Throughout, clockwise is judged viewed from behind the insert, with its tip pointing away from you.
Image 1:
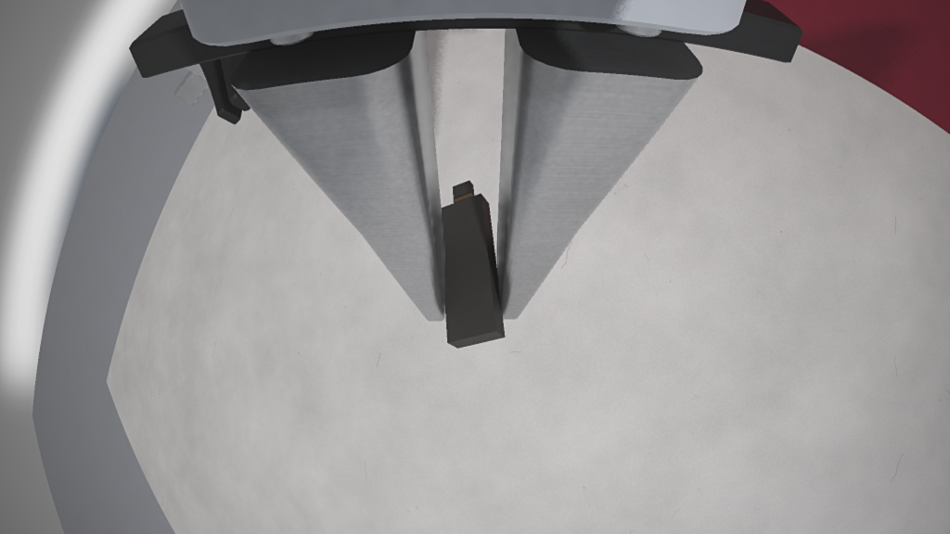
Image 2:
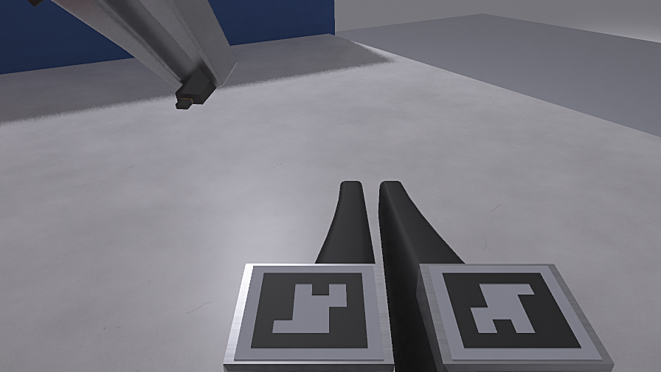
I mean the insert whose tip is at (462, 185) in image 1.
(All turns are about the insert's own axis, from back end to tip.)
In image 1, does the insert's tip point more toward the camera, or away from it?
away

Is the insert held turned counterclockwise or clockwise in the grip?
counterclockwise
